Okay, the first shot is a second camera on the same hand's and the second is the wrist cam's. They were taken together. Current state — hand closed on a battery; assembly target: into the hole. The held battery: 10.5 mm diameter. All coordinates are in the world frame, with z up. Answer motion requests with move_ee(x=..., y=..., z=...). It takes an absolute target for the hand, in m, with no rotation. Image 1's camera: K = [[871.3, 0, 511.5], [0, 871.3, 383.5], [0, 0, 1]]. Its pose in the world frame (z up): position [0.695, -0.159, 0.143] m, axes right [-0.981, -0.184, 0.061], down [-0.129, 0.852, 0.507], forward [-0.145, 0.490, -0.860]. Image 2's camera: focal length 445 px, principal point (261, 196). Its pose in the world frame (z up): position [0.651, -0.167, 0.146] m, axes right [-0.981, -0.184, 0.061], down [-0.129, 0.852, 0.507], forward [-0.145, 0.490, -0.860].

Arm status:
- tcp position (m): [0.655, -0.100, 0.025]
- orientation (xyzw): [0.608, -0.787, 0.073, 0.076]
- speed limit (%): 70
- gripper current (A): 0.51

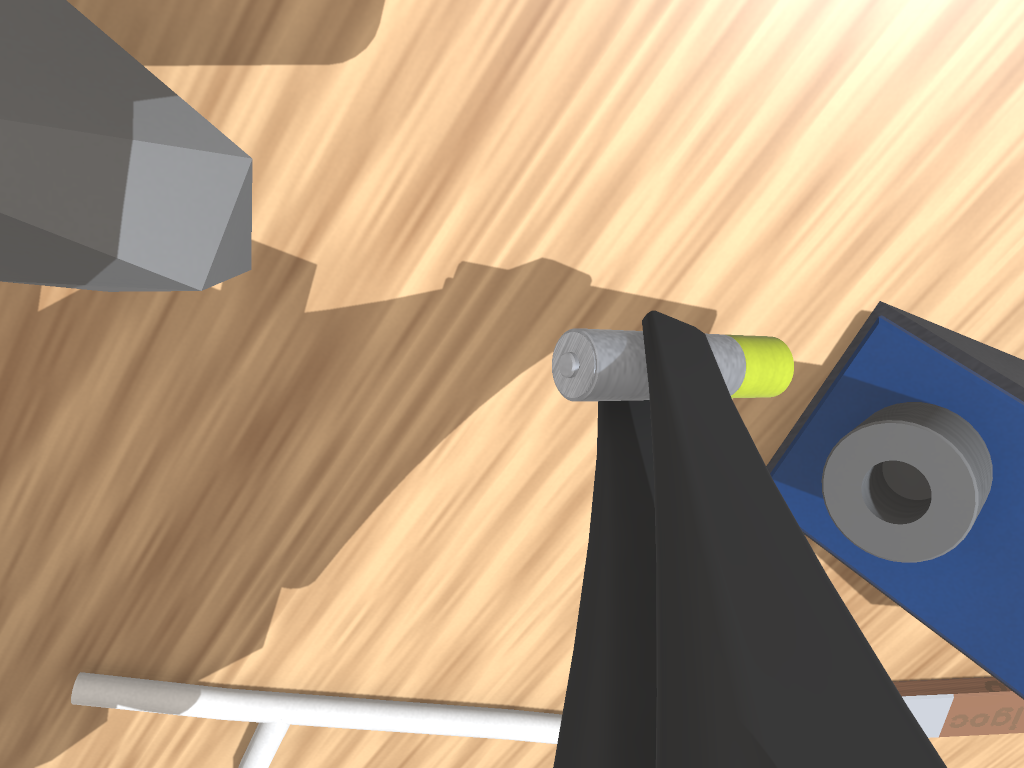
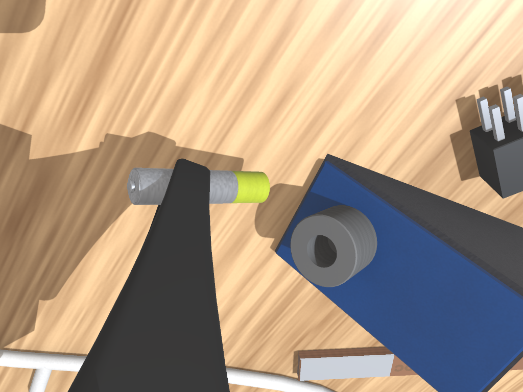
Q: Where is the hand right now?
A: [0.655, -0.100, 0.025]
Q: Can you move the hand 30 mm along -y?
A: move_ee(x=0.655, y=-0.130, z=0.025)
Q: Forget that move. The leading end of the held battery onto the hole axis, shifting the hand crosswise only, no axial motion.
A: move_ee(x=0.636, y=-0.089, z=0.044)
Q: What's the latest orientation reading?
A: [0.608, -0.787, 0.073, 0.076]
